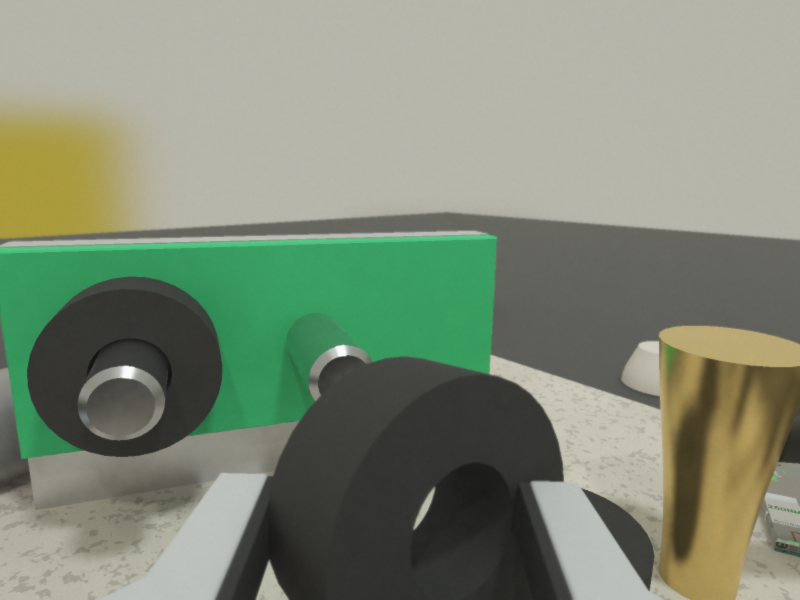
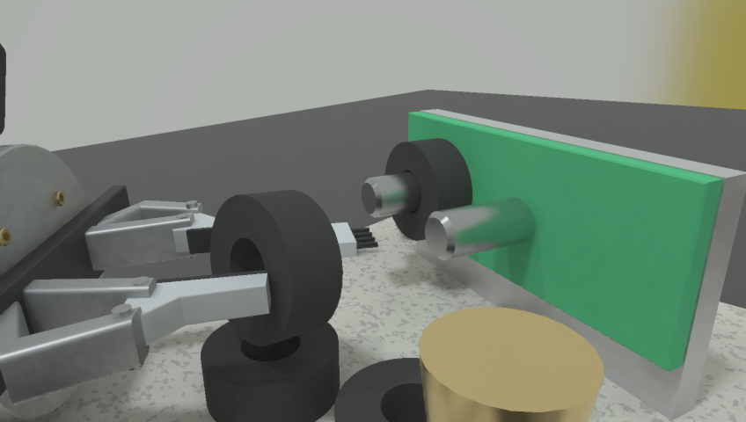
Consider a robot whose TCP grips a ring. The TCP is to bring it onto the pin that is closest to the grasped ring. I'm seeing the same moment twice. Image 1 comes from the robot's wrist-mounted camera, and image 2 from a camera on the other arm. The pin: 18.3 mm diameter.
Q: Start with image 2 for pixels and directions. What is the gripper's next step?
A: Swing the ring's tail end 18° away from the viewer, pivoting on its leading end. Shift the ring 2 mm toward the bottom of the picture and 5 mm toward the viewer. Then slide it straight on.
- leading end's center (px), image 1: (391, 489)
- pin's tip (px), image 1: (344, 381)
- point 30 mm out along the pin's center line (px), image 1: (380, 430)
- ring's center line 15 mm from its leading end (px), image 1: (448, 522)
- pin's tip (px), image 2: (435, 236)
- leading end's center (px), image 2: (296, 260)
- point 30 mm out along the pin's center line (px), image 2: (362, 252)
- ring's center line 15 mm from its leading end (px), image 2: (257, 268)
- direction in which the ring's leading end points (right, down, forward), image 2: [0.72, -0.11, 0.68]
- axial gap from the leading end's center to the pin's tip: 52 mm
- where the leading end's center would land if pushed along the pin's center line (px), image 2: (427, 232)
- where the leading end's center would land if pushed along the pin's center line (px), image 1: (324, 384)
